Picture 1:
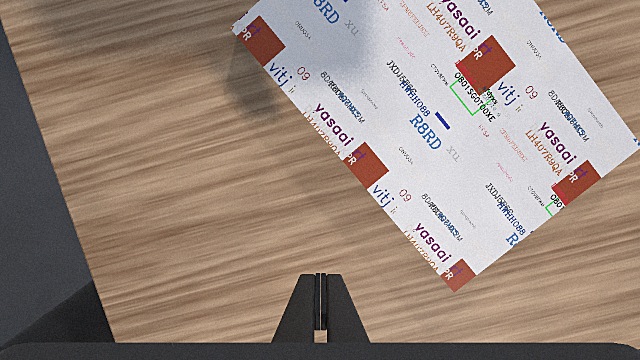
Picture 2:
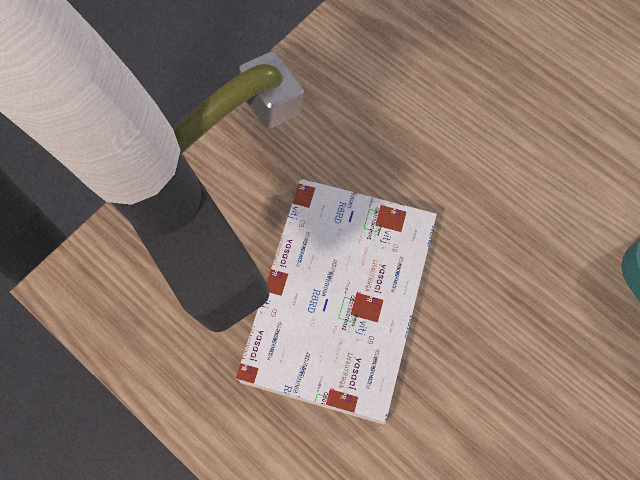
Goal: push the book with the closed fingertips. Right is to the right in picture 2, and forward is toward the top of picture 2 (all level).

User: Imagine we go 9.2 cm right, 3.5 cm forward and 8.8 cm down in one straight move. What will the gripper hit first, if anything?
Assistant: The book
